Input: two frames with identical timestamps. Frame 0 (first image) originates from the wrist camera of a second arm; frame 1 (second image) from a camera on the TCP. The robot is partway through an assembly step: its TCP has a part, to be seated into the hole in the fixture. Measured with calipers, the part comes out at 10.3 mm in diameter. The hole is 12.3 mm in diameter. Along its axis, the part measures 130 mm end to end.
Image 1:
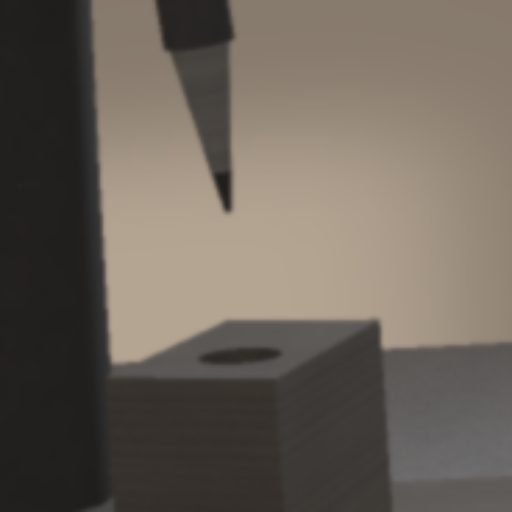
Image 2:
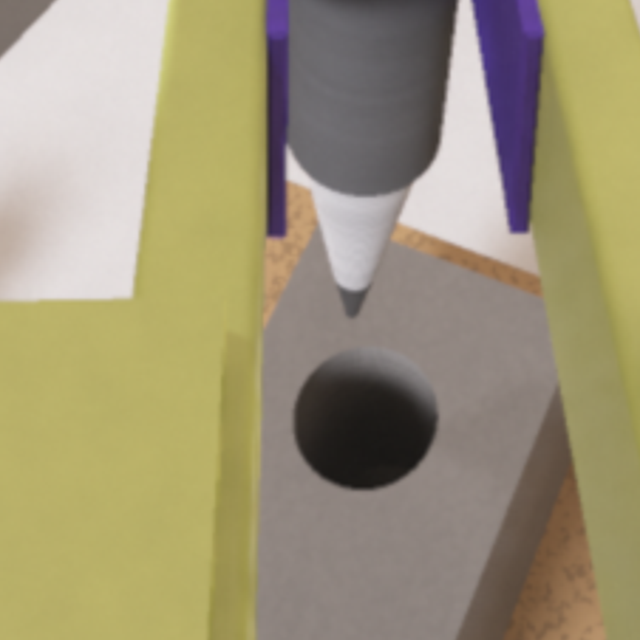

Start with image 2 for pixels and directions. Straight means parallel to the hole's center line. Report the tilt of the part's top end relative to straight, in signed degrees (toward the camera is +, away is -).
-4.4°
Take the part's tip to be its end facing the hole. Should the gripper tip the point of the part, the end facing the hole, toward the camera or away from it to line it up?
Away from it
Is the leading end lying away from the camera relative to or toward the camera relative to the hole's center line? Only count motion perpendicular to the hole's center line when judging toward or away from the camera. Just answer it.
Away
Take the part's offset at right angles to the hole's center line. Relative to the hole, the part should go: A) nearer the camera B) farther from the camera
A
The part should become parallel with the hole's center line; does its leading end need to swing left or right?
Right
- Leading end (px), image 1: (228, 212)
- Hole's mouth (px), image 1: (240, 355)
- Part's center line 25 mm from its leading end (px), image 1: (198, 40)
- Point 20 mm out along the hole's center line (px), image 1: (230, 216)
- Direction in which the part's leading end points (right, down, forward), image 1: [0.16, 0.98, 0.12]
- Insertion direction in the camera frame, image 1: [0.07, 1.00, 0.01]
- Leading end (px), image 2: (352, 311)
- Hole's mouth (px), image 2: (365, 416)
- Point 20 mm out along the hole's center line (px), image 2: (348, 324)
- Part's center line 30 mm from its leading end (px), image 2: (368, 81)
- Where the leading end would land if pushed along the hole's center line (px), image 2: (369, 408)
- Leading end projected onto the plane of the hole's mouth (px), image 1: (237, 356)
